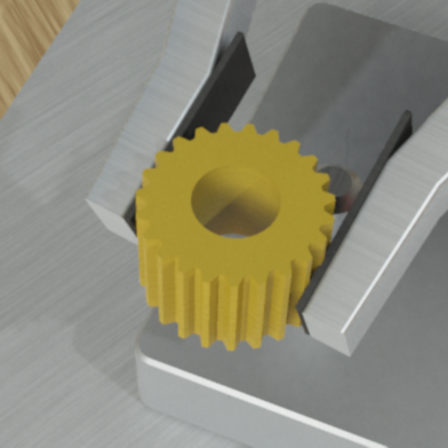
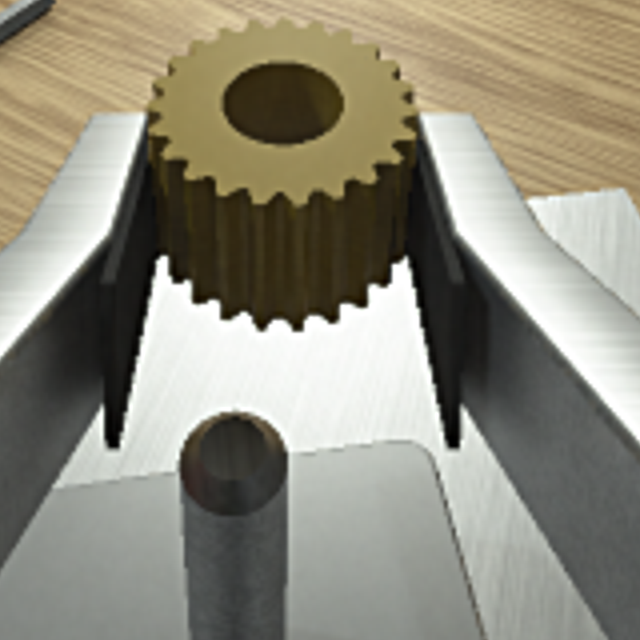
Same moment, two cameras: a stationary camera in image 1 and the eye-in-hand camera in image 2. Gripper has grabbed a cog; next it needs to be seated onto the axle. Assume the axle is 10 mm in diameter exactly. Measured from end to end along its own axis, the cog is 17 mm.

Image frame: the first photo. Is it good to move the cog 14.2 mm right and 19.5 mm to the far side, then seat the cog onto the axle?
Yes. It's already straight, so go ahead.
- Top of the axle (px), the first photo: [333, 181]
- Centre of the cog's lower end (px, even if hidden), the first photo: [232, 268]
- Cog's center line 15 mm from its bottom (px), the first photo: [235, 210]
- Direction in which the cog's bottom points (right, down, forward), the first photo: [-0.07, 0.60, 0.79]
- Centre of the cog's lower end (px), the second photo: [282, 222]
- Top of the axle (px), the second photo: [233, 447]
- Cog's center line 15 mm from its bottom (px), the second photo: [282, 118]
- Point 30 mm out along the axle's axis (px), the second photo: [226, 204]
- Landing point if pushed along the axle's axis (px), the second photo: [281, 242]
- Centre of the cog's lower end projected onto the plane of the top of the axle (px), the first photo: [232, 278]
